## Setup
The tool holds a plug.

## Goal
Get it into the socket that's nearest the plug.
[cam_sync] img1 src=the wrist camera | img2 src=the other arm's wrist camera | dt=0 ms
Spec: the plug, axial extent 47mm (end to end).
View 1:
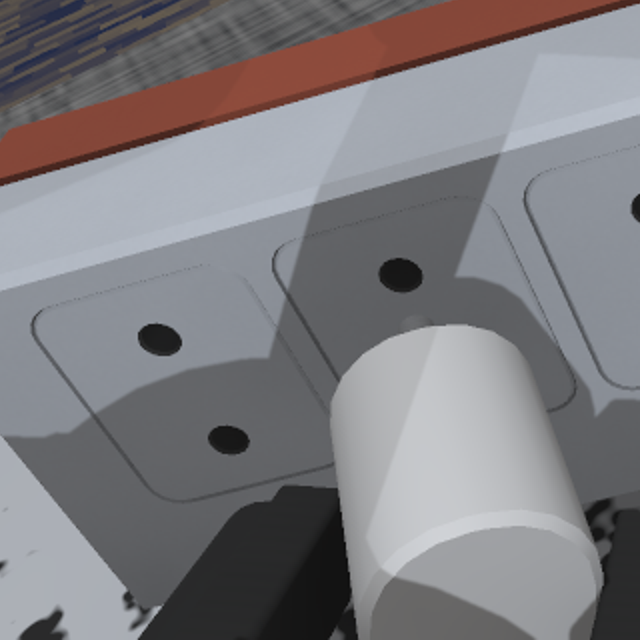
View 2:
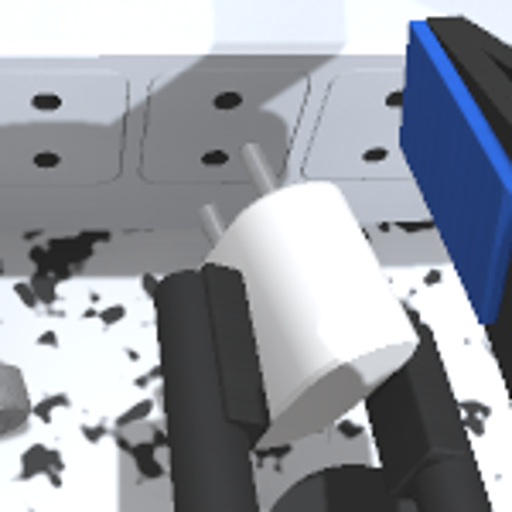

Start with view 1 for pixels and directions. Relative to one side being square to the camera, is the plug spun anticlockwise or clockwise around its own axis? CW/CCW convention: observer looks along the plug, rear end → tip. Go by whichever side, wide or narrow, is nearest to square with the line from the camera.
Clockwise
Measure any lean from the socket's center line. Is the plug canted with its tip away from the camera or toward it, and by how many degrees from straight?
Tip away from the camera, 8.9°
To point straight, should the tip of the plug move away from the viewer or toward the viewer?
toward
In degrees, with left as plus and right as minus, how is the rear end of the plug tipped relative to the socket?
-14.4°
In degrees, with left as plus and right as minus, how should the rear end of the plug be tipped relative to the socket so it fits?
+14.4°
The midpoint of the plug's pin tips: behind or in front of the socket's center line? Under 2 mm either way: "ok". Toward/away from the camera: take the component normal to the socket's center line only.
ok
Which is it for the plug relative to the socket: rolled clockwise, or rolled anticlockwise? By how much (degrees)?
Clockwise, 18.0 degrees
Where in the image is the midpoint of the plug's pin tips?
(422, 390)
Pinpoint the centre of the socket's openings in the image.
(430, 330)
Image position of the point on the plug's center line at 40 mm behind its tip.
(478, 627)
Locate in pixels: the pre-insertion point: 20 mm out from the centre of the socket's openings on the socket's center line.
(407, 440)
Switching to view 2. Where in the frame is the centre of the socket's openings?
(221, 130)
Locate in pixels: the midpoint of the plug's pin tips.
(226, 179)
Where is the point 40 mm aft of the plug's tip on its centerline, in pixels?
(314, 363)
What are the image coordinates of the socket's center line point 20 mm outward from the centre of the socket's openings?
(232, 219)
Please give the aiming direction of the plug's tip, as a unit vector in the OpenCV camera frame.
[-0.32, -0.74, 0.60]
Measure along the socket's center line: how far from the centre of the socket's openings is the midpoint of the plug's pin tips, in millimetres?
10.4 mm
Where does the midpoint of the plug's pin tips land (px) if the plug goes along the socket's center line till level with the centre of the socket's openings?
(220, 134)
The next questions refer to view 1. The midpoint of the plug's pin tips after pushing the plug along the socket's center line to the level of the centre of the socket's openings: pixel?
(433, 336)
